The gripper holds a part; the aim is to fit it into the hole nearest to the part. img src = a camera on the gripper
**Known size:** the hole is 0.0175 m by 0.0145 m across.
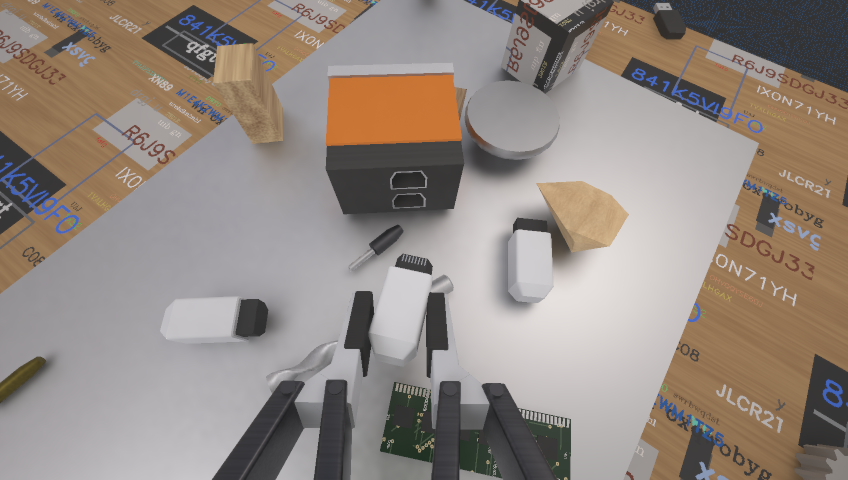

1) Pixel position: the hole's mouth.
(408, 180)
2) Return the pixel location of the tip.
(415, 263)
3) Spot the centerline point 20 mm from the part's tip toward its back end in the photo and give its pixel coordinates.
(404, 301)
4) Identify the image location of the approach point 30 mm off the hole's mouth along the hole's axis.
(411, 232)
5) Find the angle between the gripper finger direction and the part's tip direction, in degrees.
23°
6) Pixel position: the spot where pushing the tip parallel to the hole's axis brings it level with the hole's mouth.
(409, 182)
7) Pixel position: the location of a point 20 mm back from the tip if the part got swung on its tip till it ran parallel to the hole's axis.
(417, 305)
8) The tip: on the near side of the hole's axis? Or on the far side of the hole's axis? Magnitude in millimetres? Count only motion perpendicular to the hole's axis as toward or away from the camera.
Far side, 2.3 mm
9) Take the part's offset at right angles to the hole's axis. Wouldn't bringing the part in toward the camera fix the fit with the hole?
Yes
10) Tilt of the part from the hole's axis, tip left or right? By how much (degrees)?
Right, 17°
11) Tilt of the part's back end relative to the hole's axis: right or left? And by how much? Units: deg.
Left, 17°
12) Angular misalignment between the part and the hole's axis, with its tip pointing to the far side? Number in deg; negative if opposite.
10
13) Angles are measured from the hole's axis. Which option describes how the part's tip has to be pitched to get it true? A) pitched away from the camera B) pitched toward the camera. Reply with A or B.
B
